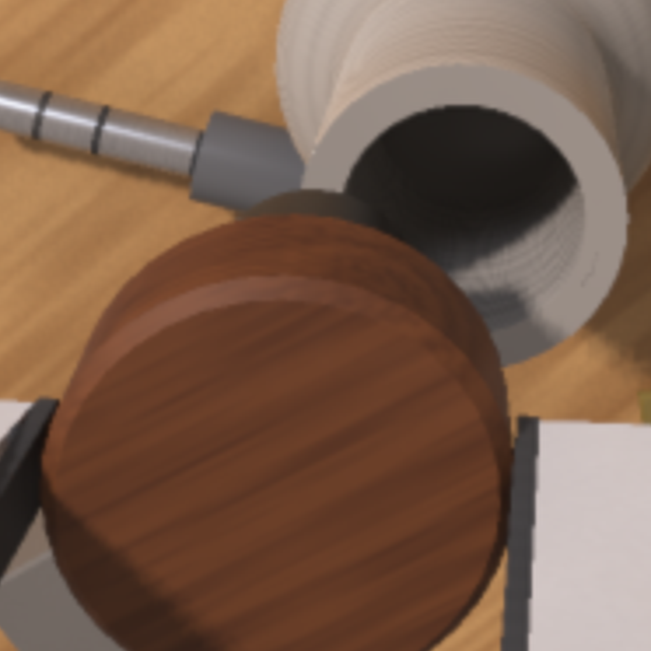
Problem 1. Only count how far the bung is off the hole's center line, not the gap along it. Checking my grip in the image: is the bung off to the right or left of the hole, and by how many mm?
Left, 10.3 mm
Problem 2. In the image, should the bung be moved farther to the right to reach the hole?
Yes
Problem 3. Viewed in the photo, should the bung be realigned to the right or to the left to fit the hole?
Right
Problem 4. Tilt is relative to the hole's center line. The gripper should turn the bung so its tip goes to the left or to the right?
So the tip goes to the right.
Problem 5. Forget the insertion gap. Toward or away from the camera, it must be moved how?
Toward the camera
